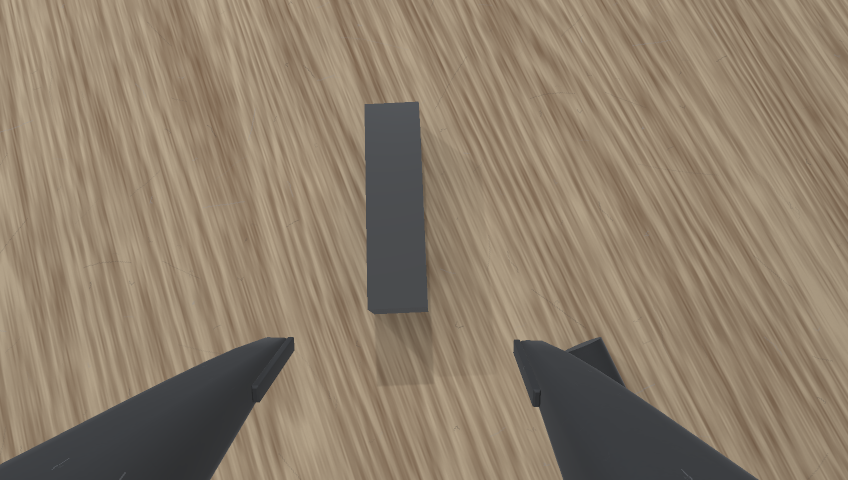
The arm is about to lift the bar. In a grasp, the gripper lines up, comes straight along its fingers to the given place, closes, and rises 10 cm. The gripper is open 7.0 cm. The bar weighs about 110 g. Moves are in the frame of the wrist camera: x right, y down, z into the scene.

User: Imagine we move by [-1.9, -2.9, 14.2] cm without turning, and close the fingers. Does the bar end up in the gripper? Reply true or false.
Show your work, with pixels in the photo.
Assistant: Open fingertips: [326, 247] and [440, 247]
Their height above the table: 0.7 cm
Way in: clear.
The fingers overlap it by 2.7 cm from their tips.
Width at the pads: 3.2 cm
Once gripped, the pads press on it head-on.
Weight: about 110 g
Center of mass: [396, 208]
The pads can hold that.
Answer: true
